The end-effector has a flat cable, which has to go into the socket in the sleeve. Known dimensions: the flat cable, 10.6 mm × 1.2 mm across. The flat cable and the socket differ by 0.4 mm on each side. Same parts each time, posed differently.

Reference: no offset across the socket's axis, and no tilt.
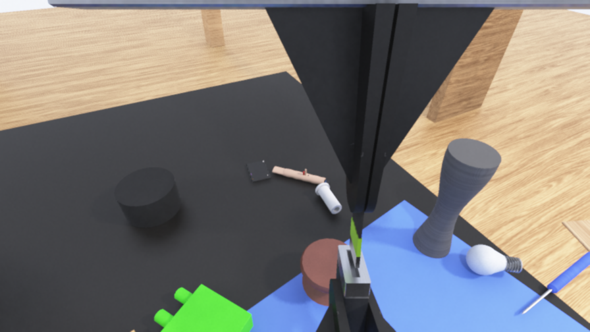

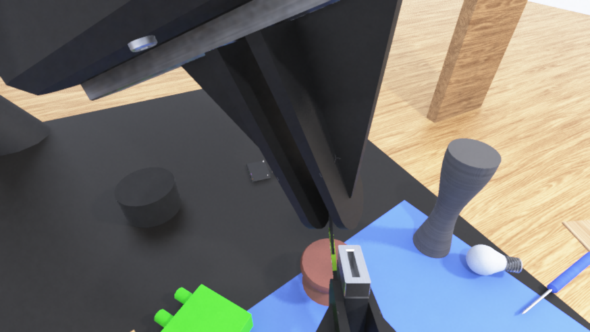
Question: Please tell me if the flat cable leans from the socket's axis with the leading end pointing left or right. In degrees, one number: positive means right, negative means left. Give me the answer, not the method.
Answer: 6
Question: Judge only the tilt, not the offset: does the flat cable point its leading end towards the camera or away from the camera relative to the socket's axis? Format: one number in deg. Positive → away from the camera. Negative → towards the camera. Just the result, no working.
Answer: 7
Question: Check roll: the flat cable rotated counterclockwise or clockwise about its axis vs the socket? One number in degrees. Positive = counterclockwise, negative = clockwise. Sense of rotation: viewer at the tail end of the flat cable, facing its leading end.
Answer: -2
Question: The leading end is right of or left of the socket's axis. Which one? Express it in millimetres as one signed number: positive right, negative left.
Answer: -6
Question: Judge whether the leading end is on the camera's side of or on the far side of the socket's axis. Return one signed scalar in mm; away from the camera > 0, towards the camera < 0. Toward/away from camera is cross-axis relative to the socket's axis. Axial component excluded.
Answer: -3
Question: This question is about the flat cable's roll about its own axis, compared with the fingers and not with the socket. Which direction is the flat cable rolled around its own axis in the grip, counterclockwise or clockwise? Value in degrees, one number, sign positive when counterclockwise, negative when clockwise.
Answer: 24
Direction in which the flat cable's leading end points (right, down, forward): [0.12, 0.86, 0.49]
